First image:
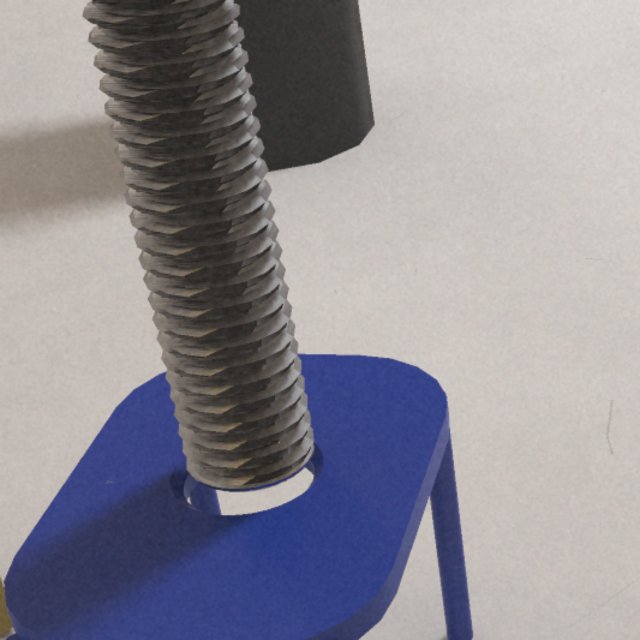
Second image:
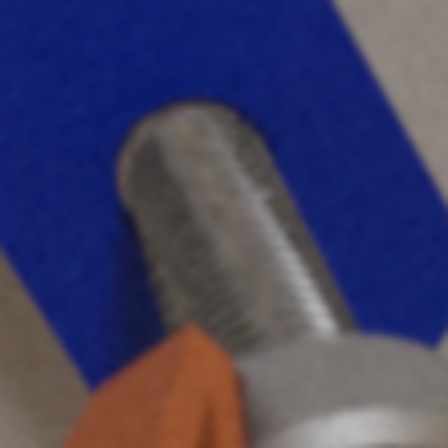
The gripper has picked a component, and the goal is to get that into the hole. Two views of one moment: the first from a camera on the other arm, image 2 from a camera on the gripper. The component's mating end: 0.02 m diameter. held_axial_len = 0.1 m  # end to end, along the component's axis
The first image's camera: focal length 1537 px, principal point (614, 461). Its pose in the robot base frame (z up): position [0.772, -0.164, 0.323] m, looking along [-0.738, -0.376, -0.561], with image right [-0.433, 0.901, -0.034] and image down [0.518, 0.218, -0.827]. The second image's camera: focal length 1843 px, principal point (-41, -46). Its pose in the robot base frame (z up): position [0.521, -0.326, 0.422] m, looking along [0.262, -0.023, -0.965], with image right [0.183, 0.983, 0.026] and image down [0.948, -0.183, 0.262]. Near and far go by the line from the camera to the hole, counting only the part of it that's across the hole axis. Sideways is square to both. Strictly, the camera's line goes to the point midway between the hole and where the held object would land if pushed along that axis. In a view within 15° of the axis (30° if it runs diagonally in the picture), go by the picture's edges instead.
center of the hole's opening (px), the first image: (247, 470)
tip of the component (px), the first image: (252, 458)
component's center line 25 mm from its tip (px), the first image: (224, 317)
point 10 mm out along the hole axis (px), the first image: (236, 416)
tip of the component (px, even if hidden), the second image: (195, 173)
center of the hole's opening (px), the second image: (193, 178)
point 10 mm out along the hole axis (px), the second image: (204, 207)
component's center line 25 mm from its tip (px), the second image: (226, 251)
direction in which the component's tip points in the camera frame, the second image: [-0.03, -0.26, 0.96]
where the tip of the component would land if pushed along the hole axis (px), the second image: (194, 169)
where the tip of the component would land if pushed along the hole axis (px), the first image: (253, 466)
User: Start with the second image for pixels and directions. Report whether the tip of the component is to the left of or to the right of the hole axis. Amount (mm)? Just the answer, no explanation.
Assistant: 0.5 mm right
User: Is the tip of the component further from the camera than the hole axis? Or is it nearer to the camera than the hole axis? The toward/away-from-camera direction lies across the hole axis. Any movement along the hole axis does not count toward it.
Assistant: nearer
